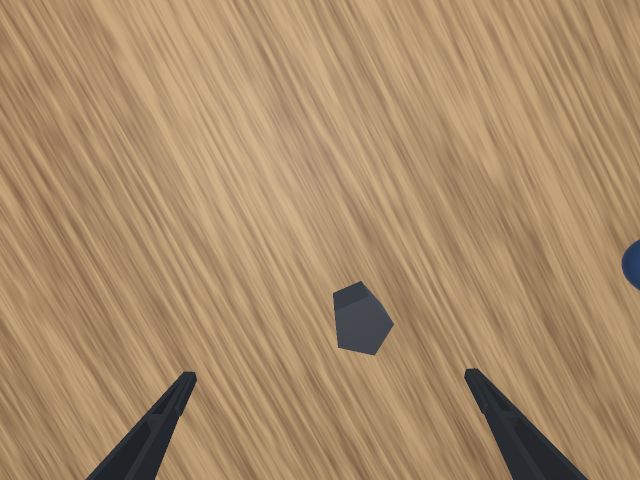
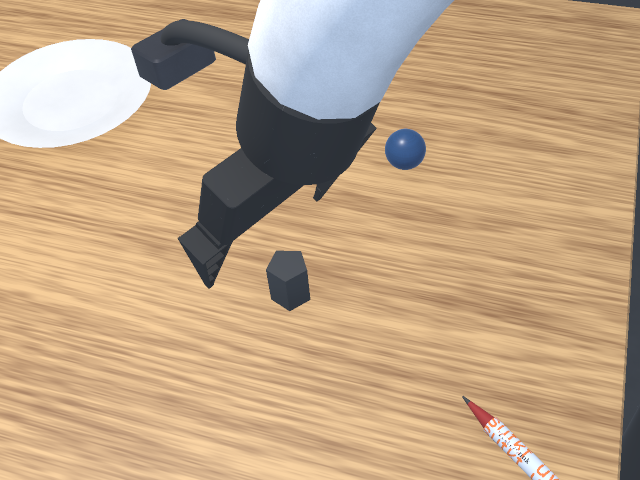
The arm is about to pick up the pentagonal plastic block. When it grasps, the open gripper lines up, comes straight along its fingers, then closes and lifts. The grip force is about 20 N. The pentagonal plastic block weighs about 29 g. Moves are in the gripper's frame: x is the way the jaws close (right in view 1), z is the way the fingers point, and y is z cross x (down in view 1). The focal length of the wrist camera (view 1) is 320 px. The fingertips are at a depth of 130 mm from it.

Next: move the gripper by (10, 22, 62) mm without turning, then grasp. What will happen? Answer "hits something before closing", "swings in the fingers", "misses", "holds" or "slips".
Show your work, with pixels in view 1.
Open fingertips: (255, 320) and (433, 318)
Their height above the table: 25 mm
Way in: clear.
The fingers overlap it by 19 mm from their tips.
Width at the pads: 29 mm
Once gripped, the pads press on it about 20° from head-on.
Weight: about 29 g
Center of mass: (358, 315)
The pads can hold that.
Answer: holds

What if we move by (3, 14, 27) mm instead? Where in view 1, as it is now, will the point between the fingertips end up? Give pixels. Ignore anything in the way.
(335, 352)

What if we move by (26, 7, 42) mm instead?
(376, 320)

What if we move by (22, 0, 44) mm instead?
(370, 307)

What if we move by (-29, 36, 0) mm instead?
(267, 432)

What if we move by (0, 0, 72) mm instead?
(327, 281)

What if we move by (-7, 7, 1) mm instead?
(311, 384)

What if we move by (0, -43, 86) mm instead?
(326, 207)

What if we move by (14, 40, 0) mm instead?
(362, 437)
